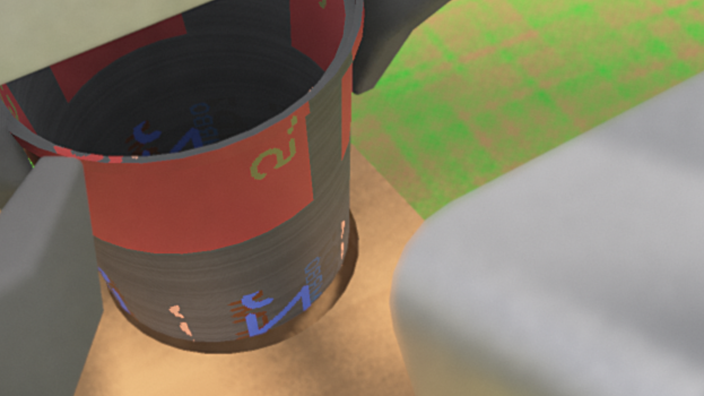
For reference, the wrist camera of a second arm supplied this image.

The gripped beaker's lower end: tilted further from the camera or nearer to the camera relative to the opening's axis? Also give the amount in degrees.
1 degree further
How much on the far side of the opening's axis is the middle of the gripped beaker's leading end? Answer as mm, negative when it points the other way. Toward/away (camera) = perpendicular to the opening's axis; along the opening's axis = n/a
0
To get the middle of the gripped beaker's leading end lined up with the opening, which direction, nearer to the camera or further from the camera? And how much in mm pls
0 mm
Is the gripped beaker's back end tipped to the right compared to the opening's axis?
no
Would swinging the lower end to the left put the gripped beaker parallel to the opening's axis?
yes
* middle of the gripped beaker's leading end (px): (225, 237)
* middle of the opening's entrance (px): (231, 247)
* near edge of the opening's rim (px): (252, 350)
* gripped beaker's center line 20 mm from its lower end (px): (203, 156)
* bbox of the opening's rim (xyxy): [104, 155, 358, 354]
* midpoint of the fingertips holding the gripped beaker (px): (182, 108)
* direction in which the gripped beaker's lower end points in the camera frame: [0.09, 0.59, 0.81]
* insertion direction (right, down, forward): [0.05, 0.61, 0.79]
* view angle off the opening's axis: 40 degrees
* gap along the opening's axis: 3 mm
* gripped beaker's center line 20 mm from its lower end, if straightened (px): (208, 153)
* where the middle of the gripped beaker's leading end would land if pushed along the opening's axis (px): (228, 249)
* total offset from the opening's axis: 1 mm
